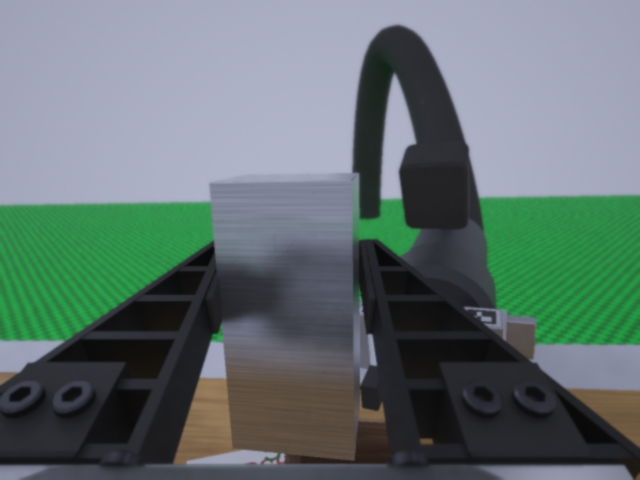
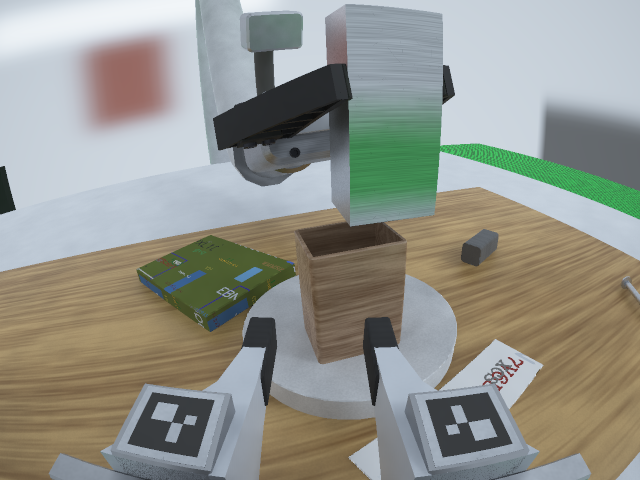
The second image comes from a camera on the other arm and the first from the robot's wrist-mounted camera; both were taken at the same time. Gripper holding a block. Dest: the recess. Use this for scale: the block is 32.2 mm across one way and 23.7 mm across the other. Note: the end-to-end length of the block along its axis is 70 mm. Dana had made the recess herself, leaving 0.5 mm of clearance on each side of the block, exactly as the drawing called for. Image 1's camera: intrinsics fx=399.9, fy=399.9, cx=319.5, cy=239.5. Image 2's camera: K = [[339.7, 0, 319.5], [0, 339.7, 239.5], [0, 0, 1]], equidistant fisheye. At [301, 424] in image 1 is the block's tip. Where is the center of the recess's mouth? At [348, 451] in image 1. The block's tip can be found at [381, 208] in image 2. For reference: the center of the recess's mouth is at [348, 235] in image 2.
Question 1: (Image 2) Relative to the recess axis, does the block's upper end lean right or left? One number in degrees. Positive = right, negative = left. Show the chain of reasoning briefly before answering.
Bottom at [381, 208]
50 mm back along its center line: [382, 71]
If it were straight, that would be at [377, 71]
The difference has a component of 4.6 px right
At about 2.95 px/mm, that's 4.6 / 2.95 = 1.6 mm
Its upper end leans asin(1.6 / 50) = 2° that way, so its bottom points left
=> 2
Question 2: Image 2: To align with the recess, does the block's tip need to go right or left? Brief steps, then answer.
Bottom at [381, 208], recess at [348, 235]
Gap along the axis ≈ 8.5 mm
Pushed straight in, it lands at [381, 229]
Its miss has a component of 33.1 px right
Scale that way ≈ 2.65 px/mm
Offset = 33.1 / 2.65 = 12.5 mm
=> Left
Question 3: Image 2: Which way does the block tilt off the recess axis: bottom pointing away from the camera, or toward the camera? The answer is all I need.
Away
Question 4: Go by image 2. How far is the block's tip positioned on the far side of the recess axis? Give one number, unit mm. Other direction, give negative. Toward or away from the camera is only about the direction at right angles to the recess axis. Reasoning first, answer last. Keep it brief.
Image 2: bottom at [381, 208], recess at [348, 235]
Image 1: bottom at [301, 424], recess at [348, 451]
Let g be the gap along the axis, d the offset away from image 2's camera, and s the offset to the right in image 2
s ≈ 12.5 mm
In image 2 it looks 9.5 mm out along the axis: 0.92 g + 0.4 d - 0.02 s = 9.5
In image 1 it looks 6.5 mm out along the axis: 0.71 g - 0.64 d + 0.3 s = 6.5
Solving: g = 8.4 mm, d = 5.0 mm
=> 5.0
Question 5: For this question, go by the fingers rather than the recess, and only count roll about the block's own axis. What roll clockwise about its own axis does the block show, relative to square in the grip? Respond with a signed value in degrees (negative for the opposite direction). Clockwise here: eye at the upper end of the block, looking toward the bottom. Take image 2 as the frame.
9
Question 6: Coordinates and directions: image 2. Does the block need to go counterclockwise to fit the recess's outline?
Yes
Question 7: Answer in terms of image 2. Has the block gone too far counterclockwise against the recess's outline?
No
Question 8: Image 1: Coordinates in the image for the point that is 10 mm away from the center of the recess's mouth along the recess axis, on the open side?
[348, 422]
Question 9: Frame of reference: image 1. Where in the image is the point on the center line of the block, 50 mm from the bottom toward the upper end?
[294, 256]
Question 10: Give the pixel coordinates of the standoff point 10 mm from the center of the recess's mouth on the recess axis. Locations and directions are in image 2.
[347, 209]
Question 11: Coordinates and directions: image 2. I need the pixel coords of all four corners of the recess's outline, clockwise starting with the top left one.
[297, 230], [375, 217], [403, 240], [313, 257]
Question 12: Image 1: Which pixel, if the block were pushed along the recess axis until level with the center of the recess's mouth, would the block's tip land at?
[302, 448]
